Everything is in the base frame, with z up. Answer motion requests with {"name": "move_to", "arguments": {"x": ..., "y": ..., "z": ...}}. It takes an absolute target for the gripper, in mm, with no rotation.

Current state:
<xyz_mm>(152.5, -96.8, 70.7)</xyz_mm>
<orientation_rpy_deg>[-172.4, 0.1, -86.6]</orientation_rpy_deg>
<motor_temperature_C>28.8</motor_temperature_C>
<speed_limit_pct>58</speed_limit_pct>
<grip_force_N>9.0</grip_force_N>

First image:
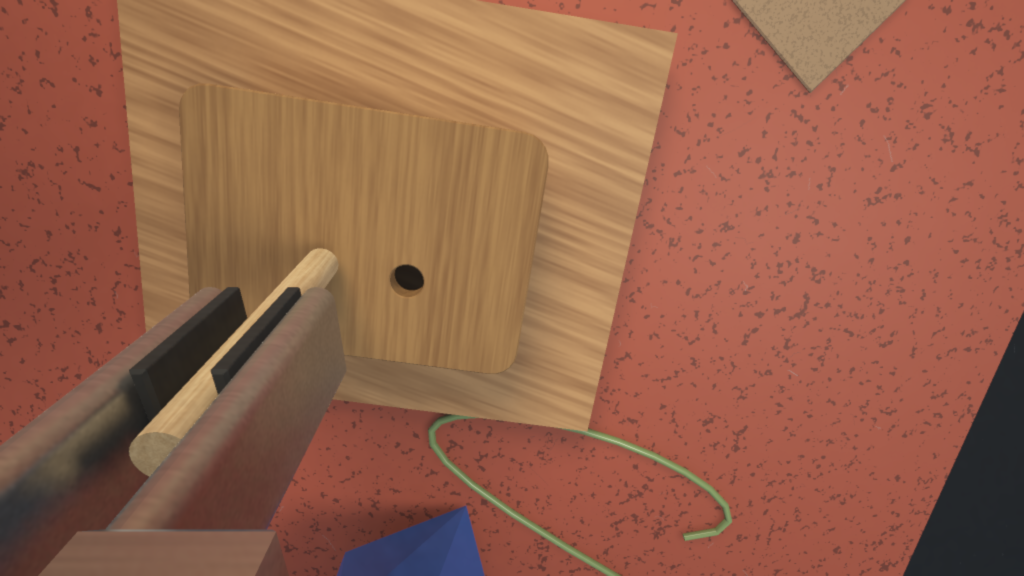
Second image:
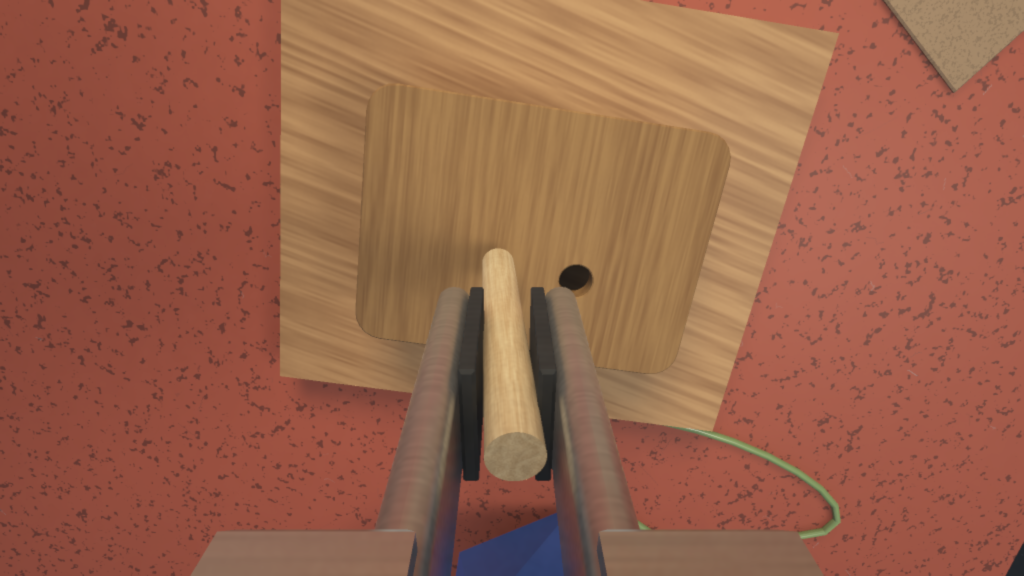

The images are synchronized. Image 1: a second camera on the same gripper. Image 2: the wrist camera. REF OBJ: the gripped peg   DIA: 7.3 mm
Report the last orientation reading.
[-172.4, 0.1, -86.6]
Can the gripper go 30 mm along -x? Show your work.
Now at (152.5, -96.8, 70.7)
Move by (-30.0, 0.0, 0.0)
x: 152.5 - 30.0 = 122.5
y: -96.8 + 0.0 = -96.8
z: 70.7 + 0.0 = 70.7
Answer: {"name": "move_to", "arguments": {"x": 122.5, "y": -96.8, "z": 70.7}}
